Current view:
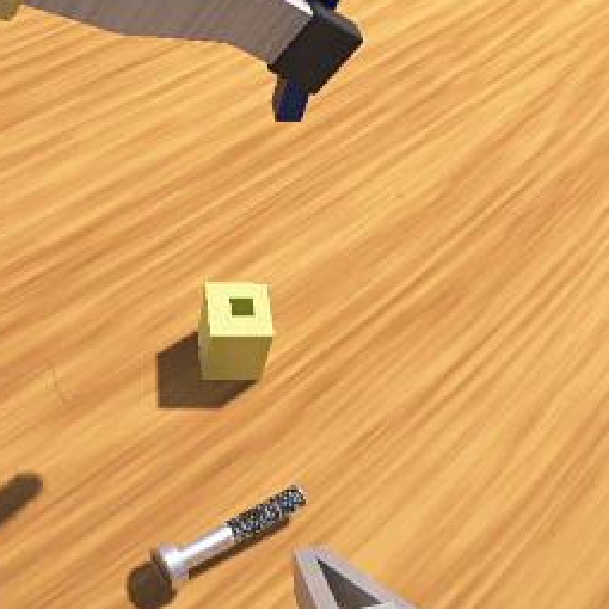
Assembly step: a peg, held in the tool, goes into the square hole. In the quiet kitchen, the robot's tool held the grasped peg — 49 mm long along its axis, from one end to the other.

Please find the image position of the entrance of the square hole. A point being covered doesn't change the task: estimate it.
[242, 307]
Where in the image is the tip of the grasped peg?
[286, 111]
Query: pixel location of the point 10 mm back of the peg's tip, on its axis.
[293, 86]
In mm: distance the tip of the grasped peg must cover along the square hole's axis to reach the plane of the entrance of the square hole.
83 mm
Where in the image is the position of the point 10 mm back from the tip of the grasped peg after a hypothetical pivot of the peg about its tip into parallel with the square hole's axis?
[292, 81]
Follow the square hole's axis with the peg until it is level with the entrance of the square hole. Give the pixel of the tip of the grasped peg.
[242, 307]
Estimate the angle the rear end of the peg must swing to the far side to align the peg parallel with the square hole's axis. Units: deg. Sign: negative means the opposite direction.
12
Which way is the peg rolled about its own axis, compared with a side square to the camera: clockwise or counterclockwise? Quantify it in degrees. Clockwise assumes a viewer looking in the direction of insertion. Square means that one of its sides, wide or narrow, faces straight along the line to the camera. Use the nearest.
Hard to tell from this view: somewhere between 18° counterclockwise and 52° counterclockwise. A closer look or another angle would help.
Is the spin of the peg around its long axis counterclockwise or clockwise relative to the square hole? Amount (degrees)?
Unclear from this view: somewhere between 12° clockwise and 22° counterclockwise. I'd look again from closer, or from another side.
